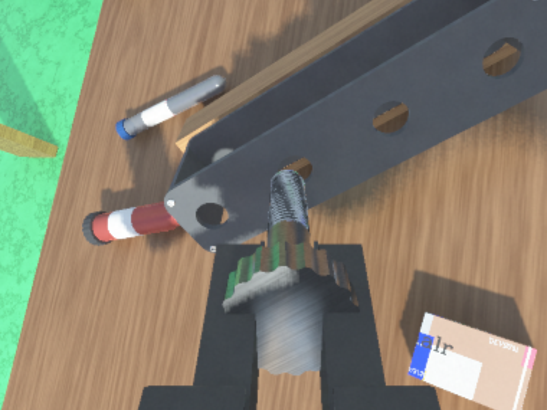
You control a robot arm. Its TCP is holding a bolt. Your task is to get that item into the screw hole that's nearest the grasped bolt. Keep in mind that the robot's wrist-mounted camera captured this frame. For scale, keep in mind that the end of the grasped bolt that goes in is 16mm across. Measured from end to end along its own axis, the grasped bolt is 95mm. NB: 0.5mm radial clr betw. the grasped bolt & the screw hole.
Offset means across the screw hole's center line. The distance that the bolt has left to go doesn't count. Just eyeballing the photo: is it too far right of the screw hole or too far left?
It's too far left.
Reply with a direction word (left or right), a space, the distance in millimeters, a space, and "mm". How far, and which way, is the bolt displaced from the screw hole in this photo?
left 3.7 mm
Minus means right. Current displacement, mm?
3.7 mm
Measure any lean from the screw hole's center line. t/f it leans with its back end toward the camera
true
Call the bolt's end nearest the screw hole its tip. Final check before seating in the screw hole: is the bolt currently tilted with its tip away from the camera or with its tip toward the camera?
It is tilted with its tip 8° away from the camera.
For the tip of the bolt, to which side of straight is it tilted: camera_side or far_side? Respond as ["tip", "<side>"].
["tip", "far_side"]
